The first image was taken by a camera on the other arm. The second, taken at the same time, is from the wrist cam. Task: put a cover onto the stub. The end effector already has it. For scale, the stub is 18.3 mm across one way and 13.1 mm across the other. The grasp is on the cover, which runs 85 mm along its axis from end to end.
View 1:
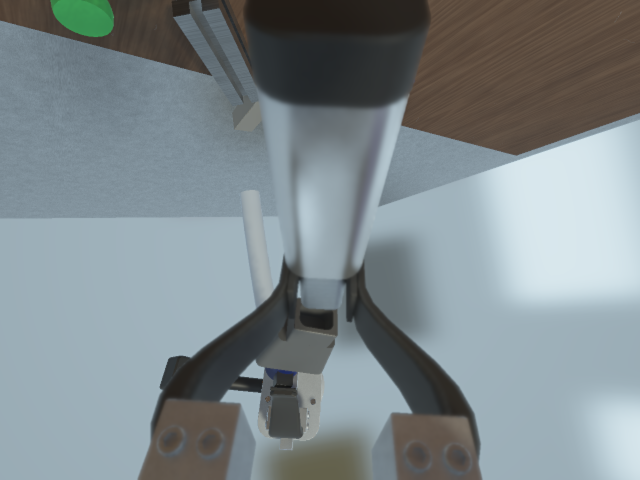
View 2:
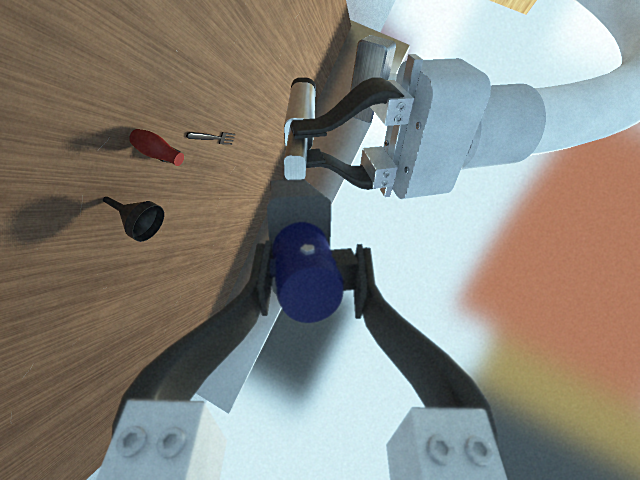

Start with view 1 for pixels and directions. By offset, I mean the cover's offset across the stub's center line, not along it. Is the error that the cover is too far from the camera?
Yes

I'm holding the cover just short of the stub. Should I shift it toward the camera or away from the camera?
I should shift it toward the camera.

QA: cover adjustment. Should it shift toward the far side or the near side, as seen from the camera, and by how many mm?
Near side, 1 mm

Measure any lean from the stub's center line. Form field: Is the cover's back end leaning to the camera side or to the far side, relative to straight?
The back end leans 10° to the camera side.

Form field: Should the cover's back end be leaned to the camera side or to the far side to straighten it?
The back end should be leaned 10° to the far side.

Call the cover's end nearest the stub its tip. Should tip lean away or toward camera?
toward

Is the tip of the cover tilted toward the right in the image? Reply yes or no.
yes

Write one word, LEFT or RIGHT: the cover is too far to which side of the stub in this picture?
LEFT

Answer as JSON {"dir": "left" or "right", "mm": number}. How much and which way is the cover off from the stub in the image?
{"dir": "left", "mm": 2}
